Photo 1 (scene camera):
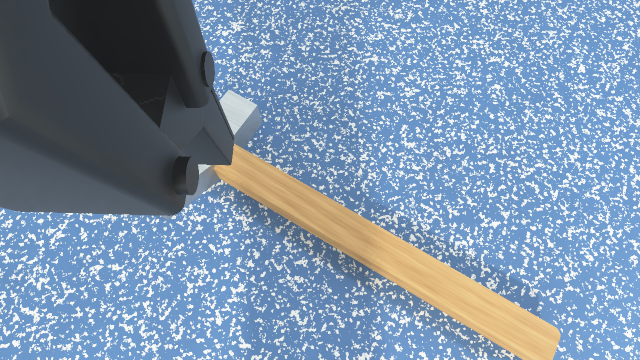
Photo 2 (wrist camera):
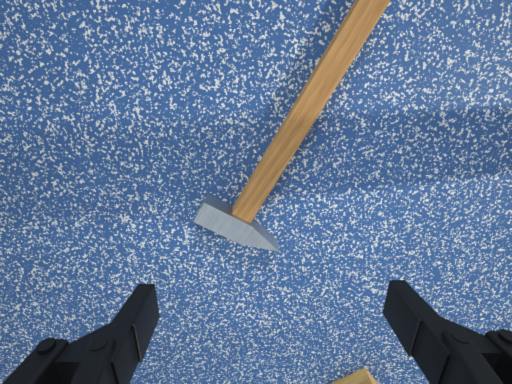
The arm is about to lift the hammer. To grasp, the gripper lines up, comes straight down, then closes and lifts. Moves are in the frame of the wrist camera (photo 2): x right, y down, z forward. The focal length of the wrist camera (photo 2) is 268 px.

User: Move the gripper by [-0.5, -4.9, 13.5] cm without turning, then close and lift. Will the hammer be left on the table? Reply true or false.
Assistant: true
